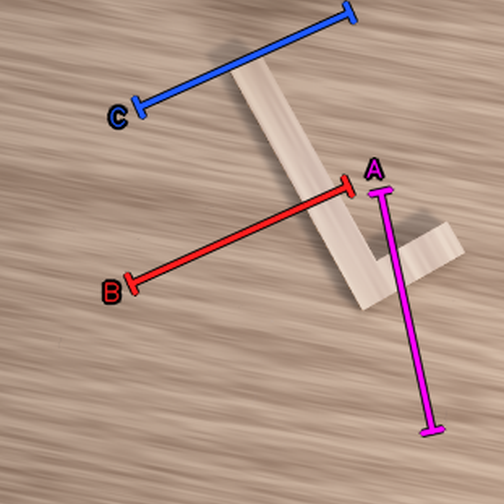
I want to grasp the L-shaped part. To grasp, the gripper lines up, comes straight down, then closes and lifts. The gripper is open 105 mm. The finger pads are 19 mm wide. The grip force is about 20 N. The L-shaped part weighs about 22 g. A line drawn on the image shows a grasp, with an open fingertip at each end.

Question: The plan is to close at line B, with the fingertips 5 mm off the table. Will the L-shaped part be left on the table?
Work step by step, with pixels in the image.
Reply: Open fingertips: (131, 283) and (347, 186)
Way in: clear.
The fingers overlap it by 10 mm from their tips.
Width at the pads: 15 mm
Once gripped, the pads press on it head-on.
Weight: about 22 g
Center of mass: (333, 196), 5 mm horizontally from the middle of where it's gripped
The pads can hold that.
Answer: No
